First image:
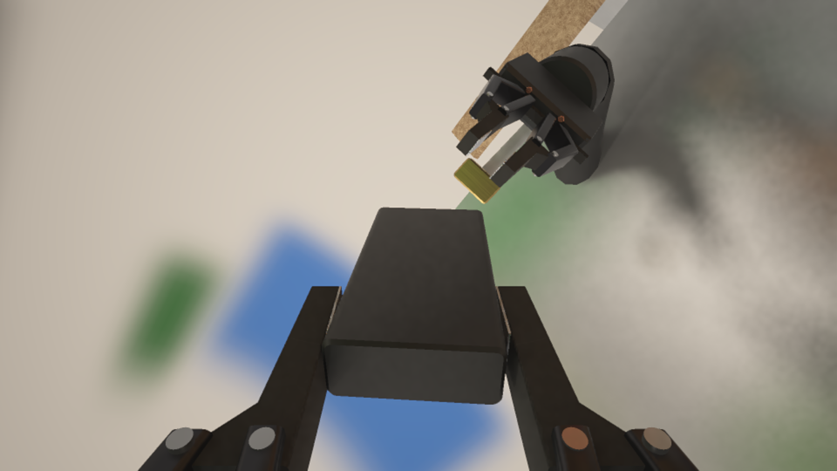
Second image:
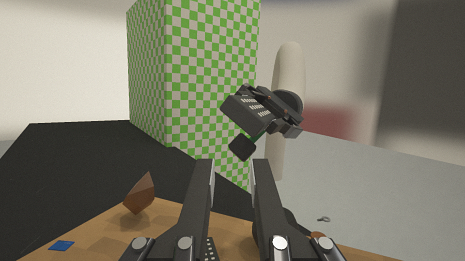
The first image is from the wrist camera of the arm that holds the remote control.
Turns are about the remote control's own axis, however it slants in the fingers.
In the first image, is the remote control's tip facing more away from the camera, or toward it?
away
